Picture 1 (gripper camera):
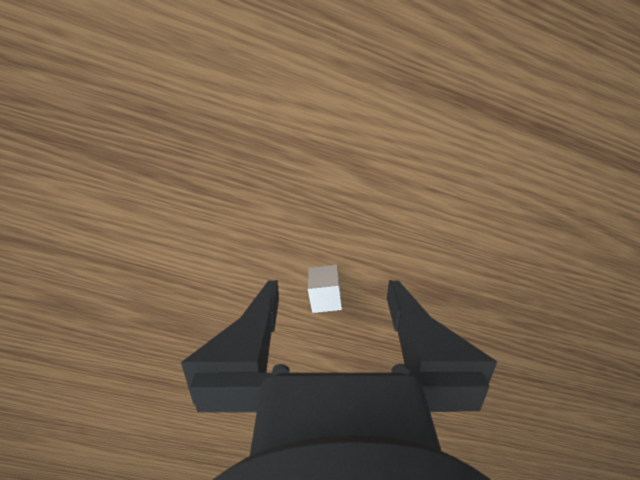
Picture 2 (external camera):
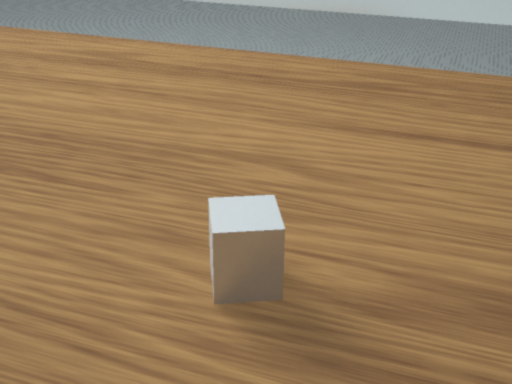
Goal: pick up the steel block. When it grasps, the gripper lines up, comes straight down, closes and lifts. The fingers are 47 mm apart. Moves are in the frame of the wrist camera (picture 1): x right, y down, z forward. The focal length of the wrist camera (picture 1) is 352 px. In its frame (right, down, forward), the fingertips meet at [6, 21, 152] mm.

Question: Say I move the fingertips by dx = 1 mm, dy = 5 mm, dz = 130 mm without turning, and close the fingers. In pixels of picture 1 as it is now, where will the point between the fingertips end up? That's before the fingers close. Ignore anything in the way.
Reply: [328, 272]

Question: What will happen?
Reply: It's held firmly, and lifts cleanly.
